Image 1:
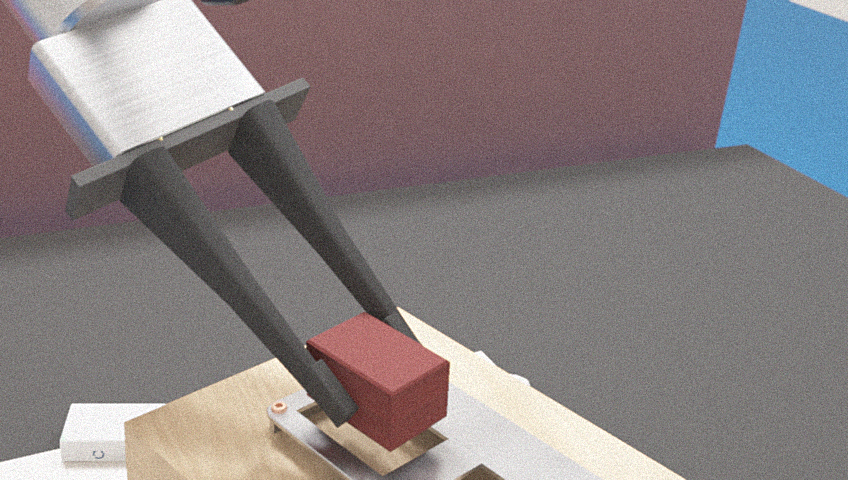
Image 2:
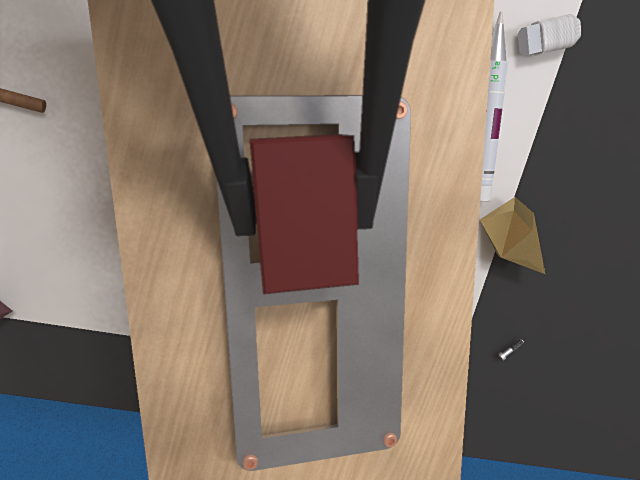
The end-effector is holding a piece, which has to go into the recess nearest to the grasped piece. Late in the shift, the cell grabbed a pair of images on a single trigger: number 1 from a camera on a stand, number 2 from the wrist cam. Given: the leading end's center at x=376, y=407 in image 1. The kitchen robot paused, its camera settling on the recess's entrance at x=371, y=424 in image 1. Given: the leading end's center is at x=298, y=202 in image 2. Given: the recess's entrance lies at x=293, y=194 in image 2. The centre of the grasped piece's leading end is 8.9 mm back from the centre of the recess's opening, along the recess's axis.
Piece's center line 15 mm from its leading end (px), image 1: x=376, y=376
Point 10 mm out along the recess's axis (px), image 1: x=373, y=403
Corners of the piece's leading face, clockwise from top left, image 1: x=310, y=397, x=363, y=368, x=443, y=418, x=390, y=452
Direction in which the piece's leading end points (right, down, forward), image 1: [-0.04, 0.88, 0.48]
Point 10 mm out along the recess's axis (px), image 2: x=298, y=198
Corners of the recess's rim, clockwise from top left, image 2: x=242, y=124, x=338, y=123, x=339, y=256, x=250, y=263
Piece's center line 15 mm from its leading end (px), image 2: x=303, y=210
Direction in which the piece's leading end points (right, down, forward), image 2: [-0.15, -0.24, 0.96]
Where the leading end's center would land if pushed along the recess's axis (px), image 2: x=294, y=199
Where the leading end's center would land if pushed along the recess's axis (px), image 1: x=374, y=426
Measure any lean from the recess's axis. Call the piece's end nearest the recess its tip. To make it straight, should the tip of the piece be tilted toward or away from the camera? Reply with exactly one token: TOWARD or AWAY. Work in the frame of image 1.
TOWARD
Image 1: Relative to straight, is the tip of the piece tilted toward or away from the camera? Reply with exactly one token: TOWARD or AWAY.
AWAY
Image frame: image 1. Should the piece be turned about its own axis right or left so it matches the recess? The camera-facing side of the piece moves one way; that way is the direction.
Left
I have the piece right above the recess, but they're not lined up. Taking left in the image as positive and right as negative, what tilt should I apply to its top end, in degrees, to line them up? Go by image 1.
-2°
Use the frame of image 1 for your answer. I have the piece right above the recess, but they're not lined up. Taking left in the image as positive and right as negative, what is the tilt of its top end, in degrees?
2°
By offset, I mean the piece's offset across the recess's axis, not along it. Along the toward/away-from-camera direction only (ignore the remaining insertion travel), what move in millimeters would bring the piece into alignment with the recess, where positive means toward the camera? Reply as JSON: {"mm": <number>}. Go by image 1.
{"mm": -1.1}
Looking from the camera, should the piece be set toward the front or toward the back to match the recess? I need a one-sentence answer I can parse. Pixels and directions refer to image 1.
It should be set toward the back.
